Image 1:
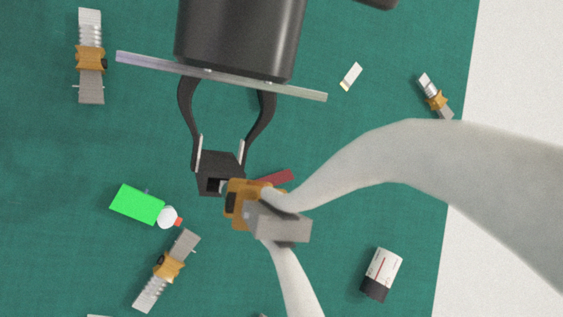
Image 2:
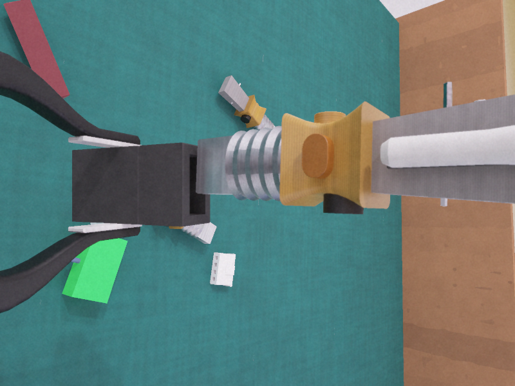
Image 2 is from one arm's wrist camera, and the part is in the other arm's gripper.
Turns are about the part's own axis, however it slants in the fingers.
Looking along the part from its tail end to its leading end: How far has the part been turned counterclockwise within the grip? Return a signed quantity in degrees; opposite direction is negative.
-3

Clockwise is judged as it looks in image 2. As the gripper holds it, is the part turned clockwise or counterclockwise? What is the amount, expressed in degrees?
Clockwise, 3 deg

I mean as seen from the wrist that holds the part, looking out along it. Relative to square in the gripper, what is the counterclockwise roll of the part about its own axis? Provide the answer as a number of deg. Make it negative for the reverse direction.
-3

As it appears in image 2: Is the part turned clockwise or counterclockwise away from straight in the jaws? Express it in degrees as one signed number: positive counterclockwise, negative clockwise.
-3
